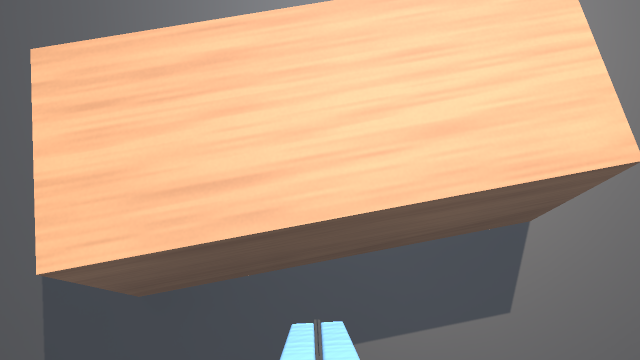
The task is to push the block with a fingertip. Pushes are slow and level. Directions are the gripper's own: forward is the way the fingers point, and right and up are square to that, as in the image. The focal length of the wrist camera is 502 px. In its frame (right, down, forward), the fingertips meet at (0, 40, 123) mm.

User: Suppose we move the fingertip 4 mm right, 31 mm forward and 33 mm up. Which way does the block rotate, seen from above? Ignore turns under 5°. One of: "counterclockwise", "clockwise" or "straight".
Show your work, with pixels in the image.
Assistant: The push goes from (318, 344) to (325, 167).
In the image, it goes mostly up.
The center of mass is at (324, 150).
The push's line passes through the center of mass.
Pushing up, through the center of mass, slides it with almost no turn.
Answer: straight

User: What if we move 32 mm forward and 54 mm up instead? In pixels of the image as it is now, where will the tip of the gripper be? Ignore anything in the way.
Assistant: (305, 92)
